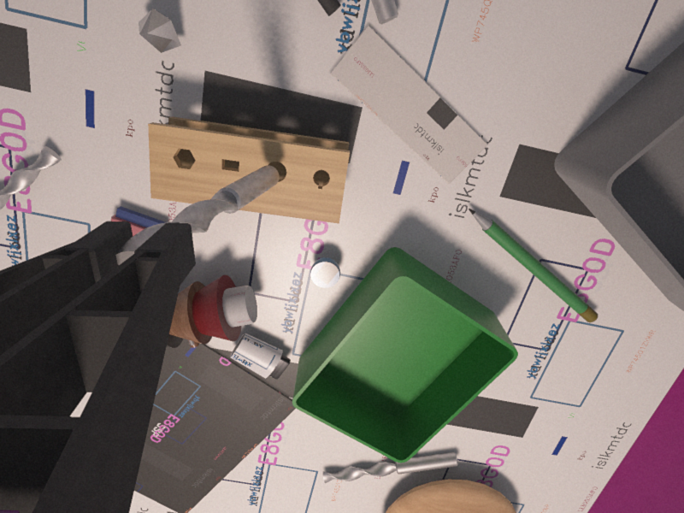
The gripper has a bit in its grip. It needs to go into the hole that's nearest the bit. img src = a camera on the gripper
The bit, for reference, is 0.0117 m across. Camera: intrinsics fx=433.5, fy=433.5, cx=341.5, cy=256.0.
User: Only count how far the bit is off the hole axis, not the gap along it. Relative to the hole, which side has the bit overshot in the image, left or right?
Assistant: Left
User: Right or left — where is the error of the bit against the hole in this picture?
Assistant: Left
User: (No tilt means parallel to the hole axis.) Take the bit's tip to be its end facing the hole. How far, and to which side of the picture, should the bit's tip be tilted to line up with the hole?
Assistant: 11° to the left
